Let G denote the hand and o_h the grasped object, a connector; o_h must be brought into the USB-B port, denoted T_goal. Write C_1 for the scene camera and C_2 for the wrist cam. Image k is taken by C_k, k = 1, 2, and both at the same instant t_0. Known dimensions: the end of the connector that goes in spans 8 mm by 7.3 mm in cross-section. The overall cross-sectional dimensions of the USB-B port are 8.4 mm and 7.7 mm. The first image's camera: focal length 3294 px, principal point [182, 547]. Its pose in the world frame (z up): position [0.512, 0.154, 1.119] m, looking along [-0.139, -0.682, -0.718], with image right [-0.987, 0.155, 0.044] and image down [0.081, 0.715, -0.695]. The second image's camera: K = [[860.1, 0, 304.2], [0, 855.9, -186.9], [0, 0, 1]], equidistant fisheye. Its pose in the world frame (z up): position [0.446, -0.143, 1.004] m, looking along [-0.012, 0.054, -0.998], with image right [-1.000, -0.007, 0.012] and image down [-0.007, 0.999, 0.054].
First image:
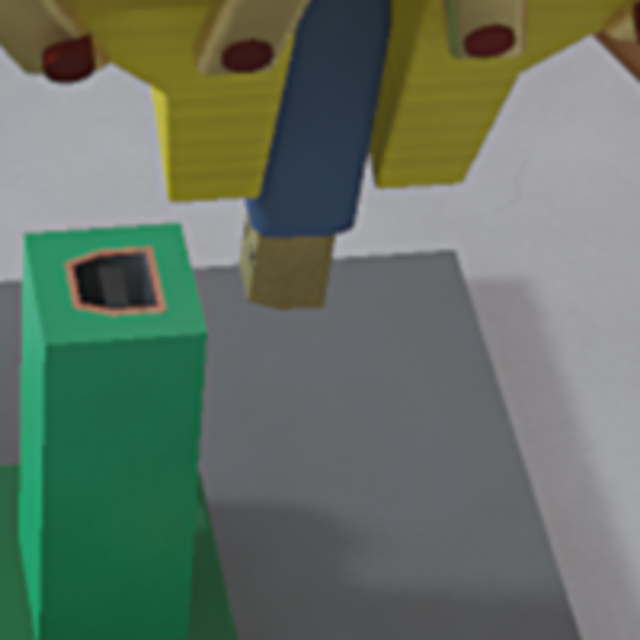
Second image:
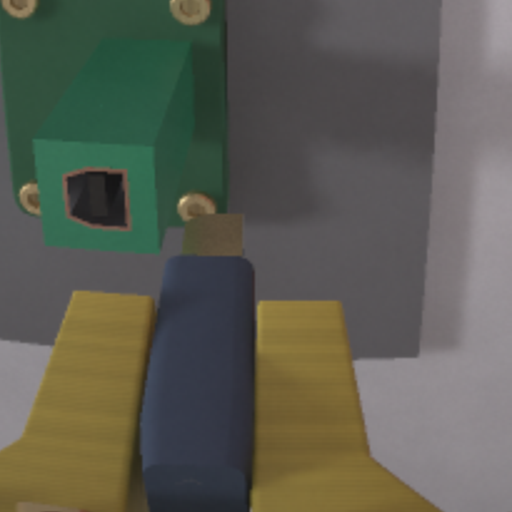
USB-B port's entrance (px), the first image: [114, 282]
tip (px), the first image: [279, 282]
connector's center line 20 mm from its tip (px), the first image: [304, 131]
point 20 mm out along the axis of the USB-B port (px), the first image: [120, 121]
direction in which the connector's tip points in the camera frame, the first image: [-0.09, 0.64, 0.76]
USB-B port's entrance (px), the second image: [96, 198]
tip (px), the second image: [215, 237]
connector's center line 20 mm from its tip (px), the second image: [207, 337]
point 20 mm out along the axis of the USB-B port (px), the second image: [59, 280]
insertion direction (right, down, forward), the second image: [-0.01, -0.05, 1.00]
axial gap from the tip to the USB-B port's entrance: 2.0 mm
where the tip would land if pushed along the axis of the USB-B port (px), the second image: [216, 229]
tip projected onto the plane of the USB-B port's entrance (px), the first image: [278, 297]

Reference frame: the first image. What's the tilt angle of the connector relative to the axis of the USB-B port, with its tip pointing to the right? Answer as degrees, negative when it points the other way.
-3

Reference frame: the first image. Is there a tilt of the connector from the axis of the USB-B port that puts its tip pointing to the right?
no

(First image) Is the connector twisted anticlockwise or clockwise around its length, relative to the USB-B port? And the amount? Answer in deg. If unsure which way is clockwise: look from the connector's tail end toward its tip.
0°

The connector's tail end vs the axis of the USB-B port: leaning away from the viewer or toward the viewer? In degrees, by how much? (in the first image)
4° toward

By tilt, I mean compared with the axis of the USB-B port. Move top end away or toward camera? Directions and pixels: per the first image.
away

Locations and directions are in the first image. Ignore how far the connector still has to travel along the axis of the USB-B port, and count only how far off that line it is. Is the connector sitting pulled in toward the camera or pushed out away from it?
Pulled in toward the camera, 0.7 mm.

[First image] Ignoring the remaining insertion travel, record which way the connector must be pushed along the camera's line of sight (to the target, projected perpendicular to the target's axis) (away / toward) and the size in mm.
Away, 0.7 mm
